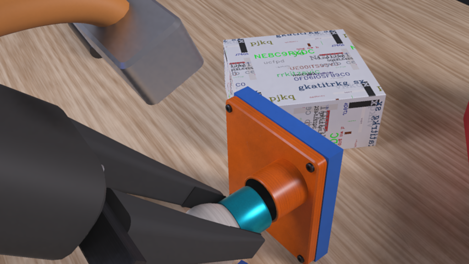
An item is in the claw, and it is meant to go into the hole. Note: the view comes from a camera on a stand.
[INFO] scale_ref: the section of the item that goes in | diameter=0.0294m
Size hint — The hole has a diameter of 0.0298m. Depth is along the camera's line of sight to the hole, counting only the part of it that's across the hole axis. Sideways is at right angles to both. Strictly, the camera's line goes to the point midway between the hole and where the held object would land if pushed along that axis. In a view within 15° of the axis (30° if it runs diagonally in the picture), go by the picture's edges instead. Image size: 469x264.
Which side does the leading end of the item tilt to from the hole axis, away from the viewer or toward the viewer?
toward

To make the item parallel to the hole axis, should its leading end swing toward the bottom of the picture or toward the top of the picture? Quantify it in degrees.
down, 1°

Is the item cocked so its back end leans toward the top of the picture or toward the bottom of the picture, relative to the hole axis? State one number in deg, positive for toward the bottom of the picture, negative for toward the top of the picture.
1

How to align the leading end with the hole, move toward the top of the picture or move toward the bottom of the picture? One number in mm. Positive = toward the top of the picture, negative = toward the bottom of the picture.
2

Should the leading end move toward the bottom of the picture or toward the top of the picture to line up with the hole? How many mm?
up, 2 mm
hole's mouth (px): (260, 199)
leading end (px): (257, 205)
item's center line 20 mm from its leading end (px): (231, 222)
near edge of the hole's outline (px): (270, 193)
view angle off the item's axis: 72°
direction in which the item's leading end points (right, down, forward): [0.81, -0.47, 0.34]
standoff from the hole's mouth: 3 mm
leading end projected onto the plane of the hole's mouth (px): (261, 203)
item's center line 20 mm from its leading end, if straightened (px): (232, 221)
